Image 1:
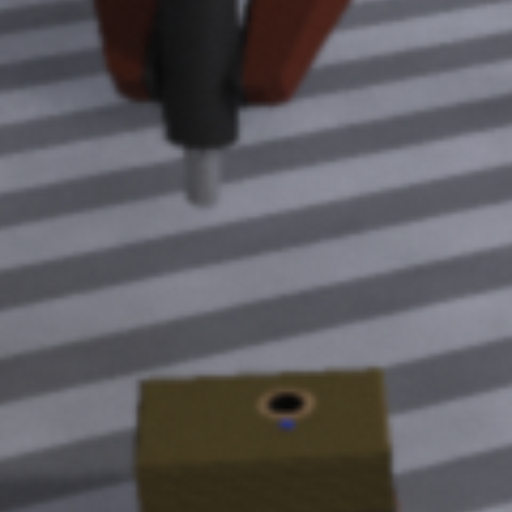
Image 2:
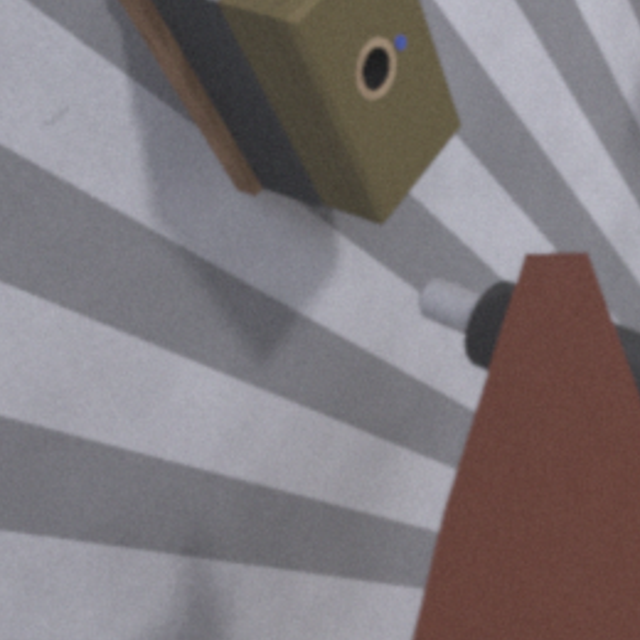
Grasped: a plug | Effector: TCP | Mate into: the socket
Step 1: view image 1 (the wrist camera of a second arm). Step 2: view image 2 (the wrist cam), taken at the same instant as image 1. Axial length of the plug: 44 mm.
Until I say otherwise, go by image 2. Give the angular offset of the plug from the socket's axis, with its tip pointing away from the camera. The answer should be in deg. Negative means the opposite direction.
5
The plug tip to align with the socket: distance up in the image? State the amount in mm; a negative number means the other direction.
27.1
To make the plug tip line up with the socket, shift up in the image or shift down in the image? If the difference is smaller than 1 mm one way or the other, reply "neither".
up
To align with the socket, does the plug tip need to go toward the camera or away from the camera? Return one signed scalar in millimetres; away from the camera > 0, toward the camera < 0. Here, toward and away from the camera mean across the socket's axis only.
4.9
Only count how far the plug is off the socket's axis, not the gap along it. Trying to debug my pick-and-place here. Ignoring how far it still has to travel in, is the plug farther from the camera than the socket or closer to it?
Closer
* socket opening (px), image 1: (286, 403)
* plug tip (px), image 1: (203, 203)
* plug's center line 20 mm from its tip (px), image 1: (200, 79)
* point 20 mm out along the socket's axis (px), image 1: (278, 290)
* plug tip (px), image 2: (428, 296)
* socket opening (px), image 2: (376, 68)
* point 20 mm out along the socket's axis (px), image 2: (495, 103)
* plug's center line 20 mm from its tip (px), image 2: (551, 348)
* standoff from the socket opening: 21.9 mm
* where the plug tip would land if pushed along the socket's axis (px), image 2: (299, 248)
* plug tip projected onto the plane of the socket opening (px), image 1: (214, 323)
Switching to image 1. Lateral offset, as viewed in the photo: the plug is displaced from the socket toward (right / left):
Left
